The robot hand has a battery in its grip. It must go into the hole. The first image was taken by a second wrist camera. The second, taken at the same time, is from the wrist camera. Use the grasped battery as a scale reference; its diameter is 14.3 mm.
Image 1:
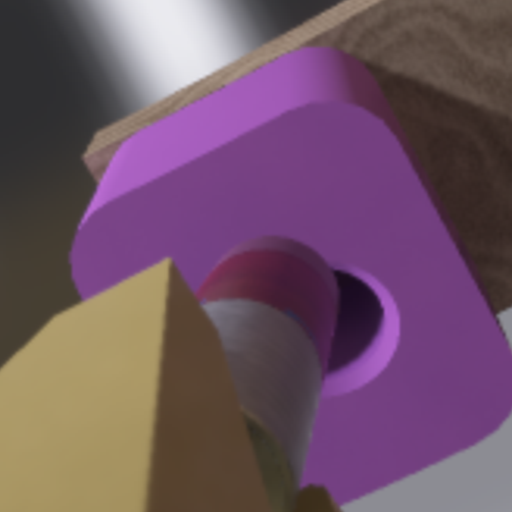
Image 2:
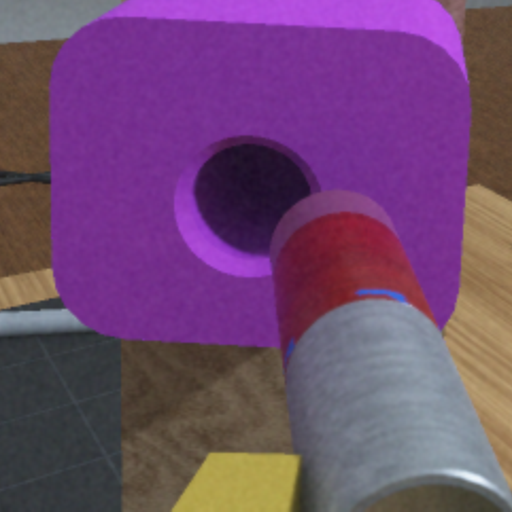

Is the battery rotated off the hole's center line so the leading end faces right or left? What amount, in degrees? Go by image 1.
5.7 deg right
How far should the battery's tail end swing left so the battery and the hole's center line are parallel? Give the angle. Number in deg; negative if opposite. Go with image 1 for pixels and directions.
-5.7
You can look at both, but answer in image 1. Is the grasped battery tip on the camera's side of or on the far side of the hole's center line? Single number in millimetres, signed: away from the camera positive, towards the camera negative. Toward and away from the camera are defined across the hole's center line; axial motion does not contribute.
-10.2
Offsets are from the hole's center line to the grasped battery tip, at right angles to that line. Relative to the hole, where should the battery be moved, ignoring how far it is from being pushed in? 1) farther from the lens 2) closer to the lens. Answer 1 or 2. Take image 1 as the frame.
1
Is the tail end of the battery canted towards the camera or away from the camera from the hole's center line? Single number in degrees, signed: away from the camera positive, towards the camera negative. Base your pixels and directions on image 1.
-10.0
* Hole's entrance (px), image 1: (322, 331)
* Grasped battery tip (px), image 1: (272, 299)
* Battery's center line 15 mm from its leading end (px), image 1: (254, 339)
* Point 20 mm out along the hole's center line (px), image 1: (328, 415)
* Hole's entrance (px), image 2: (248, 207)
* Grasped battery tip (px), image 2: (333, 249)
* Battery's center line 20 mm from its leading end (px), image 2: (358, 338)
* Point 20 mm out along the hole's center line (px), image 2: (216, 280)
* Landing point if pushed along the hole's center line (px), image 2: (342, 208)
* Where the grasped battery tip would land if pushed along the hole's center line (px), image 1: (273, 257)
